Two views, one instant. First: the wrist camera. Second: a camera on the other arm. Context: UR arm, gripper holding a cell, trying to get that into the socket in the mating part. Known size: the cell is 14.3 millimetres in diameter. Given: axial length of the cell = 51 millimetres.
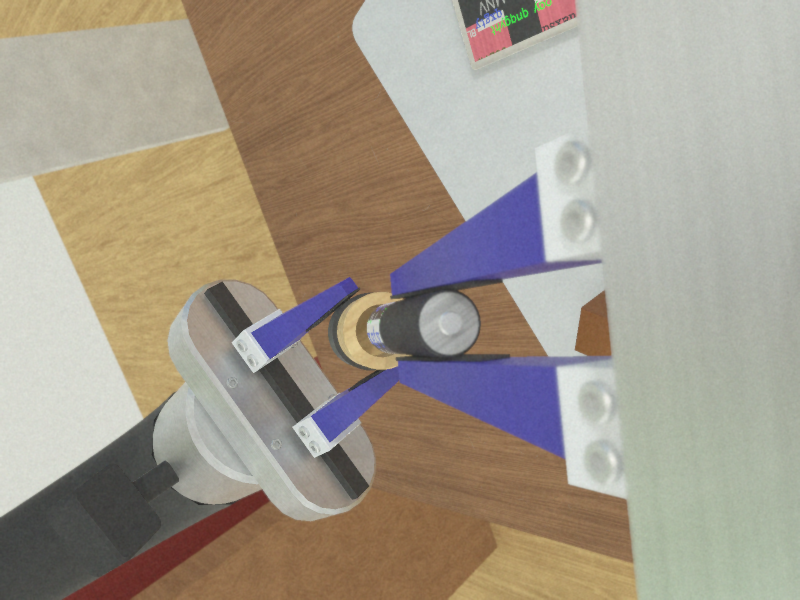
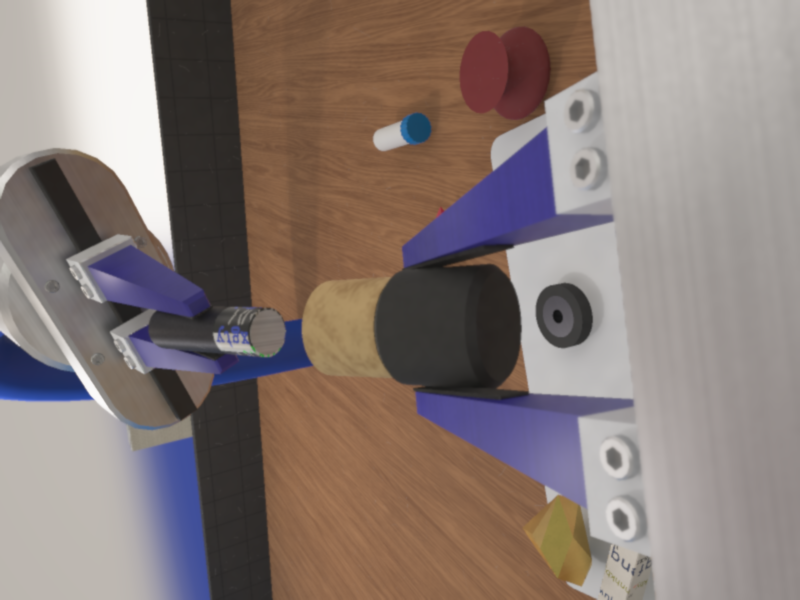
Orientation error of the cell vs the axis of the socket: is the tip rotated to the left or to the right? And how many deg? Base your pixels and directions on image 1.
left, 4.0 deg
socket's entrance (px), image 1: x=382, y=330
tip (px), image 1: x=391, y=328
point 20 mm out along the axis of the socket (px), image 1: x=393, y=329
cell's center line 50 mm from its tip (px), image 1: x=449, y=323
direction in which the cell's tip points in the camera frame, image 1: [-0.25, 0.06, 0.96]
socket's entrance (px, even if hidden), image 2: x=333, y=327
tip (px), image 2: x=268, y=332
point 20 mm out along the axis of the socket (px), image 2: x=278, y=328
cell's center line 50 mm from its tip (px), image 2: x=167, y=327
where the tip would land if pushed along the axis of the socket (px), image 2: x=331, y=331
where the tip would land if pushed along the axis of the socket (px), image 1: x=378, y=329
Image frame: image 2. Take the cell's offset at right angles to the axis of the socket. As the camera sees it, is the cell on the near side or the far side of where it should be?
the near side
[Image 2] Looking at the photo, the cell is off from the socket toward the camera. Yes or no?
Yes
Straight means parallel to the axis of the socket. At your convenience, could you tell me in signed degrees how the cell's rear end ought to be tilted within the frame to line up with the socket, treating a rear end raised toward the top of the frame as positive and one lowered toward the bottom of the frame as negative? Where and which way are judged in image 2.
-2.2°
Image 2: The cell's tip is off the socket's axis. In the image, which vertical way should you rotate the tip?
Up
